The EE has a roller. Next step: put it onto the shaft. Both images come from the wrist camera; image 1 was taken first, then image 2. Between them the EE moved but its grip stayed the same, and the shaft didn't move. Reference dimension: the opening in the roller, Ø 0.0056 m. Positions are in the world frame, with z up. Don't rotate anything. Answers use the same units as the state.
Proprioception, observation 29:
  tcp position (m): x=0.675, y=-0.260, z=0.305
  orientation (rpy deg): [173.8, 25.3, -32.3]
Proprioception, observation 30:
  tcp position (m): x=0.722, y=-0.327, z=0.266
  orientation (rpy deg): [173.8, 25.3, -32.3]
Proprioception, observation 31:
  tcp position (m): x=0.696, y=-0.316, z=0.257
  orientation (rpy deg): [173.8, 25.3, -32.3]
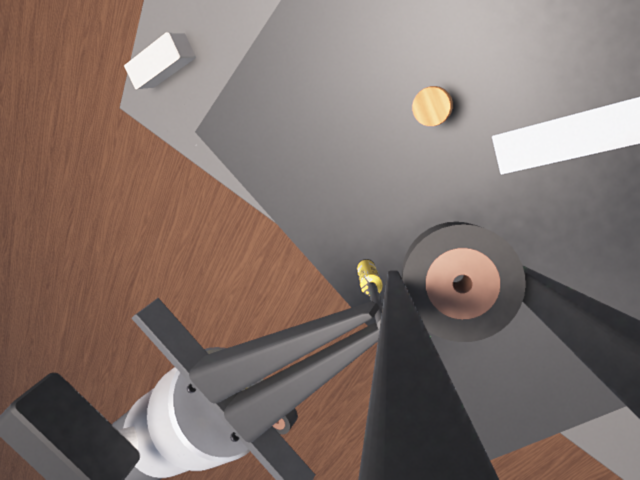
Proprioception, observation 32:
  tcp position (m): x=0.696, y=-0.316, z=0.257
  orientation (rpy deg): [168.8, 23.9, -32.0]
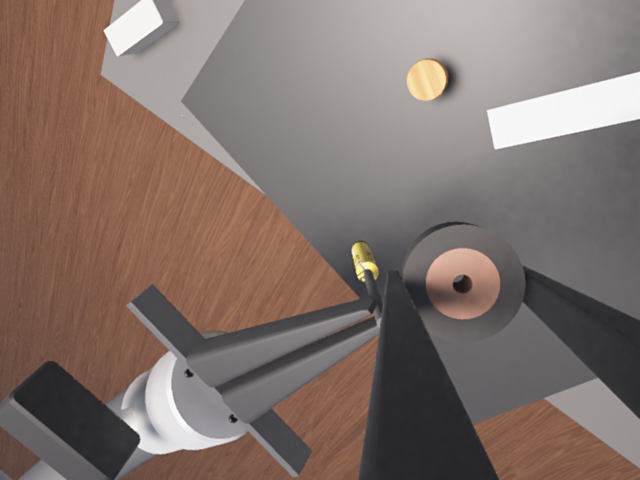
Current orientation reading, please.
[168.8, 23.9, -32.0]
